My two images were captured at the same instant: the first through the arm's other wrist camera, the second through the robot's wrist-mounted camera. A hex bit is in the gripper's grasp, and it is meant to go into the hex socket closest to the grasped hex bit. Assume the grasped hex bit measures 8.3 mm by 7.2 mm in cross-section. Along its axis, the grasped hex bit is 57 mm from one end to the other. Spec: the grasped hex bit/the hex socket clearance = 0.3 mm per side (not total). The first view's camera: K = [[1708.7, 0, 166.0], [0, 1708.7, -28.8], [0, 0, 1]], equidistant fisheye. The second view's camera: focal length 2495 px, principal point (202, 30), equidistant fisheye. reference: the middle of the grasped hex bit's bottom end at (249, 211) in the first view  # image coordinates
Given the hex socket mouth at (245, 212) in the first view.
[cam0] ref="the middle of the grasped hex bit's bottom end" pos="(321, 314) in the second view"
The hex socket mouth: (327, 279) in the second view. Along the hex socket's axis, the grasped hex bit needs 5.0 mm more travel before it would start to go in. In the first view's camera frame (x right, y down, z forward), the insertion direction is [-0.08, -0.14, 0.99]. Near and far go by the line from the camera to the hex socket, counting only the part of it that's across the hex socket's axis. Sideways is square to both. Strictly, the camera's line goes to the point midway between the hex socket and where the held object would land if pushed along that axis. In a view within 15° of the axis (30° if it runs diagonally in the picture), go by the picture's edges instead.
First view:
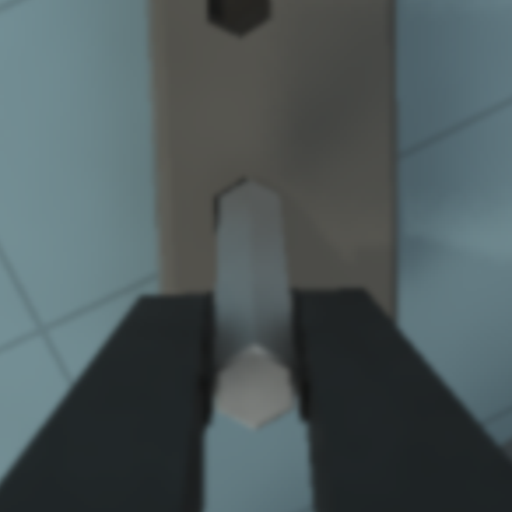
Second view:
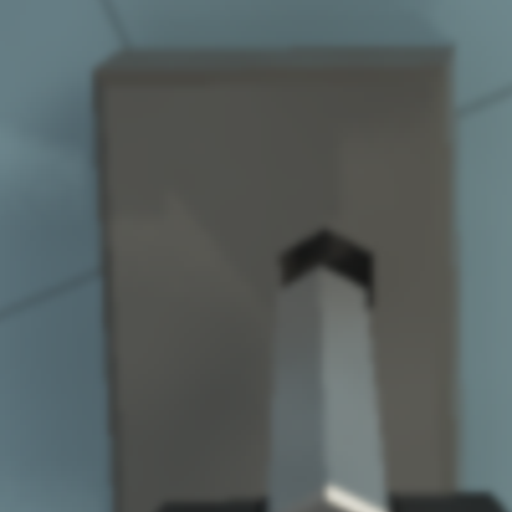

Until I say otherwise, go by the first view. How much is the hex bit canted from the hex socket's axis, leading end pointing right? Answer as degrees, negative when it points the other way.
+6
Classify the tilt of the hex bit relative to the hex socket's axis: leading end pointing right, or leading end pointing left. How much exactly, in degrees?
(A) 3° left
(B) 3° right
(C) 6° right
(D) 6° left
C
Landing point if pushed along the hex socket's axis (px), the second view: (328, 299)
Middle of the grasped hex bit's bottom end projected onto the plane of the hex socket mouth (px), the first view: (244, 200)
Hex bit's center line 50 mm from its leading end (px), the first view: (254, 362)
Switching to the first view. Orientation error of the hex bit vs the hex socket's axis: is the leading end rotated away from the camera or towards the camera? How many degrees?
Away, 3°
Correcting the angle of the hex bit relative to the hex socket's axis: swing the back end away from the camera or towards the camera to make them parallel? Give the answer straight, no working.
Away
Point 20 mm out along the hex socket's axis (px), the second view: (298, 342)
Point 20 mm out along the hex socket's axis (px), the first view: (267, 262)
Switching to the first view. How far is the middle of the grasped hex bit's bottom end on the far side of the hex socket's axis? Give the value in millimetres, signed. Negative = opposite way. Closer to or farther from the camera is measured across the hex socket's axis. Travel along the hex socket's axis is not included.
-2
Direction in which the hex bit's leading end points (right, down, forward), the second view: [0.04, -0.14, 0.99]
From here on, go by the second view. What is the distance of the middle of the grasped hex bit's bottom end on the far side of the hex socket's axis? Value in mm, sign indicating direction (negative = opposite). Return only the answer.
+1
